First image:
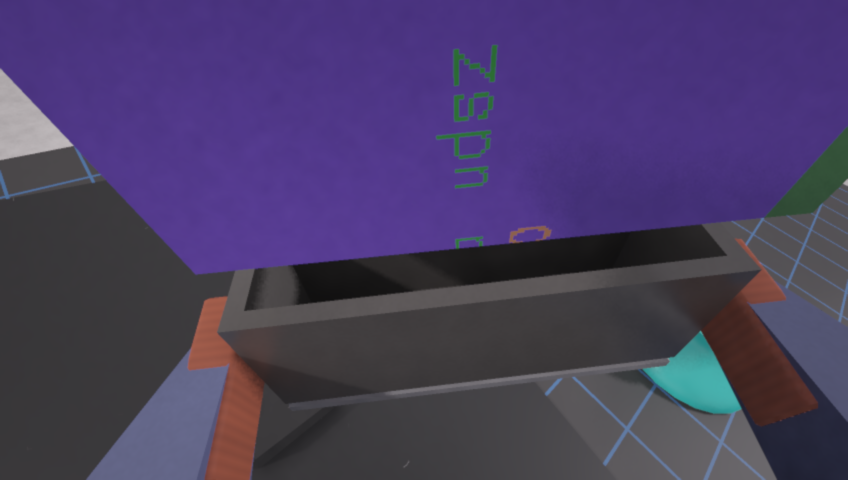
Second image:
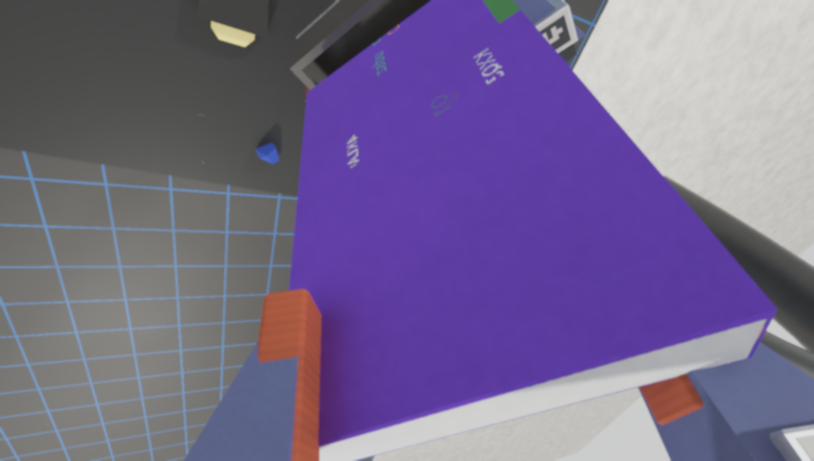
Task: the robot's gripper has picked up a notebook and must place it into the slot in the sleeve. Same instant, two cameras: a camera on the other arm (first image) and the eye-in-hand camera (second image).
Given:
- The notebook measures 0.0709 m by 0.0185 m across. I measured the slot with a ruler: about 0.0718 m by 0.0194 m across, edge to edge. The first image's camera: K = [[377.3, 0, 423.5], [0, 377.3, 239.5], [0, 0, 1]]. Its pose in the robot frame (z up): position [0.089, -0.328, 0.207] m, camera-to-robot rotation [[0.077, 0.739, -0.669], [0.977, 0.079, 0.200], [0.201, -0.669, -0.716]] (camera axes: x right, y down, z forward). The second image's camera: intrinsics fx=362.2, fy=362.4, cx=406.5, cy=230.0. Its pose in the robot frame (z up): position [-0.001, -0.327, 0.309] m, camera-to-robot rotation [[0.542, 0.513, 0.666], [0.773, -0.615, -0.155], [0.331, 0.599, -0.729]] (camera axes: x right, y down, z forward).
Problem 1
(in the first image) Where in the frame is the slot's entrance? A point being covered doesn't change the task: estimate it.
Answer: (476, 234)
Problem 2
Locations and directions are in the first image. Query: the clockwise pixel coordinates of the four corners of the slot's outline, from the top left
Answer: (267, 217), (660, 174), (727, 255), (243, 311)
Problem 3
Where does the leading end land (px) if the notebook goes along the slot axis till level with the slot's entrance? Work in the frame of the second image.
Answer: (396, 42)
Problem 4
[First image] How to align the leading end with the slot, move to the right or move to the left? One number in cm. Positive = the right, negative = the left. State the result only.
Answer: -0.10
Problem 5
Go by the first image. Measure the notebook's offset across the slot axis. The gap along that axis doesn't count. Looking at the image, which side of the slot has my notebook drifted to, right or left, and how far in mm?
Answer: Right, 1.0 mm
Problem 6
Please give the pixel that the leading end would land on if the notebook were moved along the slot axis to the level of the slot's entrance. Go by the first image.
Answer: (481, 254)
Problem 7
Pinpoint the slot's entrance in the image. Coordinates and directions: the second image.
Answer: (390, 32)
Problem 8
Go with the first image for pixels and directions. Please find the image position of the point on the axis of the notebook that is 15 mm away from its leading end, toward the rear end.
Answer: (495, 82)
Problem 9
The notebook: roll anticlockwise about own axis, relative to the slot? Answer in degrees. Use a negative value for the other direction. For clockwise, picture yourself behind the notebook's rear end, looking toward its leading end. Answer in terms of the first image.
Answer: -2
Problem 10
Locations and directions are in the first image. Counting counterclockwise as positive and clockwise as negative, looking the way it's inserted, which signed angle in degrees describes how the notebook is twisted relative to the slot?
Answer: -2°
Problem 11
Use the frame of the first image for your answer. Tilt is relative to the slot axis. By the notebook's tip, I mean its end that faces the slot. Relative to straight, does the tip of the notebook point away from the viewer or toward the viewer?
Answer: away
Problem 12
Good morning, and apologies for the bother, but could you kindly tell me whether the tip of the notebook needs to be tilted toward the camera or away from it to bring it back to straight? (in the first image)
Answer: Toward
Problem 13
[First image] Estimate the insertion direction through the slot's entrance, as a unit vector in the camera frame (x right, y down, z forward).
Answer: [0.06, 0.67, 0.74]
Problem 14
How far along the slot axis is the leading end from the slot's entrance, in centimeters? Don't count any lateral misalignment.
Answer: 1.29 cm
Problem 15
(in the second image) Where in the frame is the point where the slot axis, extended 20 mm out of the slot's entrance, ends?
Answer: (395, 54)
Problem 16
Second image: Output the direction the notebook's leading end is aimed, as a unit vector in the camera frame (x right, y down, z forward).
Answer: [-0.13, -0.76, 0.63]
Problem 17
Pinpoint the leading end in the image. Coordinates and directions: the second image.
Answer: (400, 56)
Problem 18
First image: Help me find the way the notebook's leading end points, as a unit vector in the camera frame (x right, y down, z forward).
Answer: [0.07, 0.64, 0.77]
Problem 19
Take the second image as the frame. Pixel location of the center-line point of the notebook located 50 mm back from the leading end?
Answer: (421, 142)
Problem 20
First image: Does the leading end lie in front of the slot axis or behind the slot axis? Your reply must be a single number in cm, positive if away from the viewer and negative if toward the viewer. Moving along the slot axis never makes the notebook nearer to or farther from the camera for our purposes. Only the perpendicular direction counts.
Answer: -0.41
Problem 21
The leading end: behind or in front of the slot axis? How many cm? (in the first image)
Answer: In front, 0.41 cm
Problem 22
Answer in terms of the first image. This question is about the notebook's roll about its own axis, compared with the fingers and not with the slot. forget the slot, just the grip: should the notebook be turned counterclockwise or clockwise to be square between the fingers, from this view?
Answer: clockwise
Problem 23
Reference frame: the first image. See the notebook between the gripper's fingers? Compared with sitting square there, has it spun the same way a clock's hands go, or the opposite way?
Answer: It has spun the opposite way to a clock's hands, by 29°.
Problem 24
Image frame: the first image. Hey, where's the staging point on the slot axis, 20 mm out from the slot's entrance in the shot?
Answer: (484, 126)
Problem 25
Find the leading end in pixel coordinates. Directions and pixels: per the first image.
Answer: (486, 191)
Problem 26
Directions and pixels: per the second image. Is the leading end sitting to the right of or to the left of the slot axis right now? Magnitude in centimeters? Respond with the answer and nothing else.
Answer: Right, 0.14 cm
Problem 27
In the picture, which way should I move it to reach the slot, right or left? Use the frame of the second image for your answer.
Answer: left
